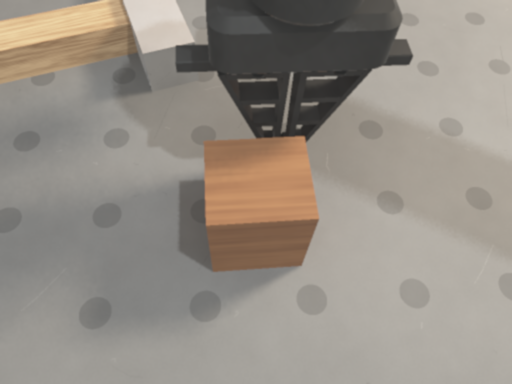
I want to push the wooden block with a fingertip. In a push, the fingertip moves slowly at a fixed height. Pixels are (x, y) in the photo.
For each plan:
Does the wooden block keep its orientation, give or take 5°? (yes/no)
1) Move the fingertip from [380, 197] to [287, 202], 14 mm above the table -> no
